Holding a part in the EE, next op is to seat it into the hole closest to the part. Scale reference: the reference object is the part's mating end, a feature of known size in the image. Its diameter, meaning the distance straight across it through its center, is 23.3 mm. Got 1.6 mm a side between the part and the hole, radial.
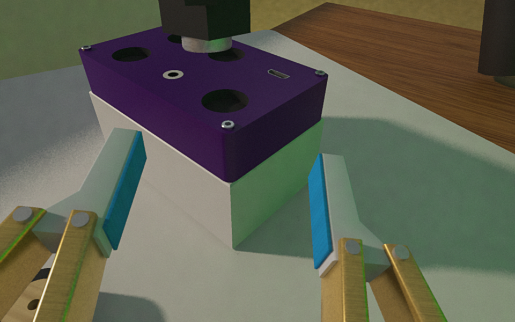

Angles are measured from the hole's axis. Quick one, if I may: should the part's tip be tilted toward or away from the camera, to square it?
Away

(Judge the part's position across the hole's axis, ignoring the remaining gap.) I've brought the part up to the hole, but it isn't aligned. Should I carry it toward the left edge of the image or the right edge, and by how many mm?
The right edge, 7.3 mm

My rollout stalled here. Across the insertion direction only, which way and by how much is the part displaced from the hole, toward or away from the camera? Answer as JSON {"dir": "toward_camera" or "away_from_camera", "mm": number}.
{"dir": "toward_camera", "mm": 7.5}

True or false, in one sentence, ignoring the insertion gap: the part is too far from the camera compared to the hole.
False, it is not too far from the camera.
